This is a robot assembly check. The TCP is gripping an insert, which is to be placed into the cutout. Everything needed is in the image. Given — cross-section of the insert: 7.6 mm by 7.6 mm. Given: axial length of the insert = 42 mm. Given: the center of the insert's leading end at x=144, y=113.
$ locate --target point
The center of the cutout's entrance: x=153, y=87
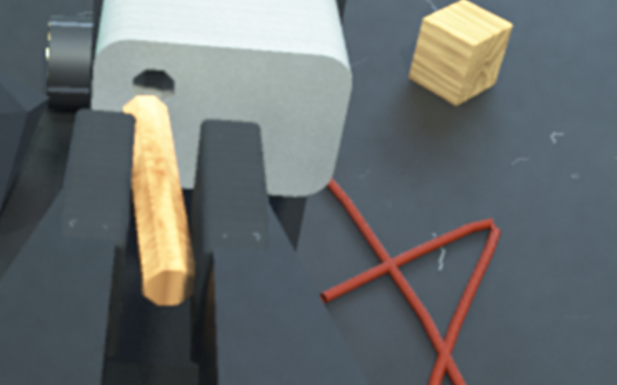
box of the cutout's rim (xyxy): [131, 69, 175, 104]
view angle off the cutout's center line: 34°
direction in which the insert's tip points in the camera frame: [-0.11, -0.57, 0.82]
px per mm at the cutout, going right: 5.4
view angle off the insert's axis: 37°
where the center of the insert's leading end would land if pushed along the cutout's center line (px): x=146, y=79
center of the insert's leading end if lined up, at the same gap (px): x=151, y=121
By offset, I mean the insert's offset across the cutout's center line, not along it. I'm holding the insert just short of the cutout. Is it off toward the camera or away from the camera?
It's off toward the camera.
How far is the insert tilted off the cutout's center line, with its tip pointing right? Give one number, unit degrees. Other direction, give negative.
-8
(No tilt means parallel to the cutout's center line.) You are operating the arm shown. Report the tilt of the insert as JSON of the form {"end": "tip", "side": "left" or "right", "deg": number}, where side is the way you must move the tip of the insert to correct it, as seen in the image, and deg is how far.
{"end": "tip", "side": "right", "deg": 8}
